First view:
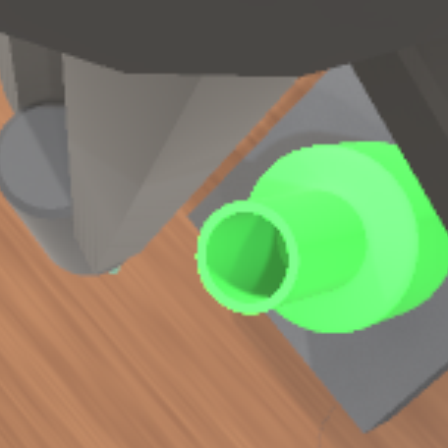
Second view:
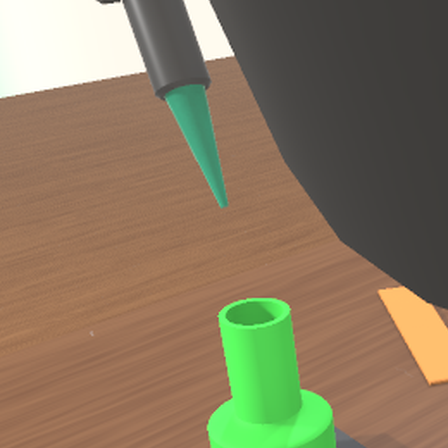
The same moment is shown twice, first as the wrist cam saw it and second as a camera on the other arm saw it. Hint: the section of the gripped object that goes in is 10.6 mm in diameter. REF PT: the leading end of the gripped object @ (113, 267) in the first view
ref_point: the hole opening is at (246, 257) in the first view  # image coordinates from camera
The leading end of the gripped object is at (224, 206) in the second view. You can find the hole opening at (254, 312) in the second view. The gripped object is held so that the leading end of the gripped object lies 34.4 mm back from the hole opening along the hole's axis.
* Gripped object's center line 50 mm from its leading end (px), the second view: (159, 20)
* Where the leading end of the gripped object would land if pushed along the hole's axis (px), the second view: (243, 323)
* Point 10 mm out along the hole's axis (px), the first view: (221, 263)

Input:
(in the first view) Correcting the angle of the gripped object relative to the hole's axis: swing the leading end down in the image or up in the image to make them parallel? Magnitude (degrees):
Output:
Up, 12°

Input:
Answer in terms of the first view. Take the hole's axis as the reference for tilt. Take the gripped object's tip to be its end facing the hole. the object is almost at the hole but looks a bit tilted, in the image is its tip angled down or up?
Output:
its tip is angled down.

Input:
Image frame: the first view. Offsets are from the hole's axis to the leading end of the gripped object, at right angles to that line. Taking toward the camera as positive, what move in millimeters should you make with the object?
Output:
6.6 mm

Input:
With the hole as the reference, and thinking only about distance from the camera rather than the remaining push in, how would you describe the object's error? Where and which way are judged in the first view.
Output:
Further from the camera than the target

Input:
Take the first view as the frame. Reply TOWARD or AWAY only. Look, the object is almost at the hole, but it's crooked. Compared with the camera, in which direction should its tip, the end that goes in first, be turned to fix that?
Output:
TOWARD

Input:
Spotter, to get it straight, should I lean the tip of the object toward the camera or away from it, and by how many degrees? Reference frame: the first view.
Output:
Toward the camera, 28°
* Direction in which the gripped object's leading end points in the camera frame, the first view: [0.13, 0.24, 0.96]
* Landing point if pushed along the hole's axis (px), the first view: (211, 247)
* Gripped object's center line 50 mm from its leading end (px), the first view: (73, 194)

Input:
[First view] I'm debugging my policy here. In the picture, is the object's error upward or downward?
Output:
Upward

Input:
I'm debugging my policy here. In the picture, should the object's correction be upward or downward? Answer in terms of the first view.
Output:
Downward
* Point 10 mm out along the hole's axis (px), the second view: (249, 280)

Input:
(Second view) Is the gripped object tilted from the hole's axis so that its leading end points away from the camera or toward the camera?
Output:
Toward

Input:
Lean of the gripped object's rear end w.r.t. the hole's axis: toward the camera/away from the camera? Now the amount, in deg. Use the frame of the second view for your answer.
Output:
Away, 29°
